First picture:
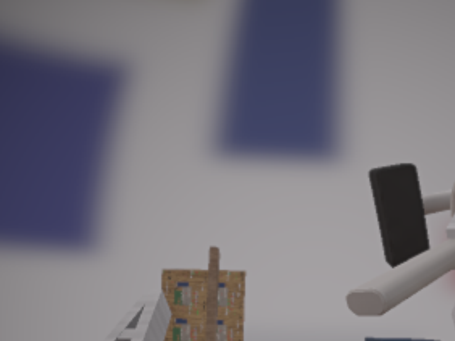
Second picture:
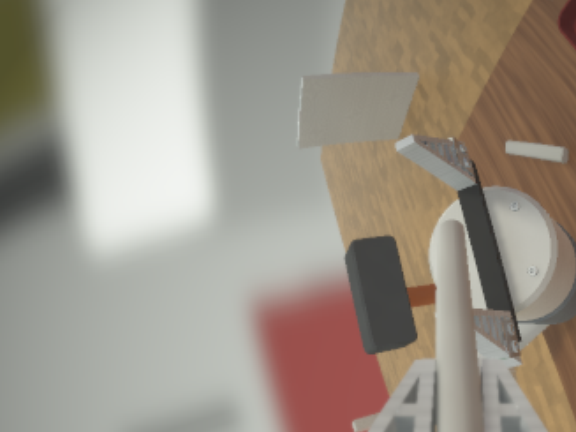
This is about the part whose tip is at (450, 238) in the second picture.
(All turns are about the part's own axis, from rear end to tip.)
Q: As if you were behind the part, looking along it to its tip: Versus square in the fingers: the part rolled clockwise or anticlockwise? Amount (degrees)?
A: clockwise, 8°
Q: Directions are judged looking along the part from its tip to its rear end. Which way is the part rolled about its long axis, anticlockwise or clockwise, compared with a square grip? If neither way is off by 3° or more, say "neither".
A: anticlockwise
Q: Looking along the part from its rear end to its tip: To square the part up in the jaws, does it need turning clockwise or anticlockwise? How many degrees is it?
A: anticlockwise, 8°
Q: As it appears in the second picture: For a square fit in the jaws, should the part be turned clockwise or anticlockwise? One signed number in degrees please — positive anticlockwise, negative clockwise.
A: 8
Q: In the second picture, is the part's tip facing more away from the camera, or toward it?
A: away
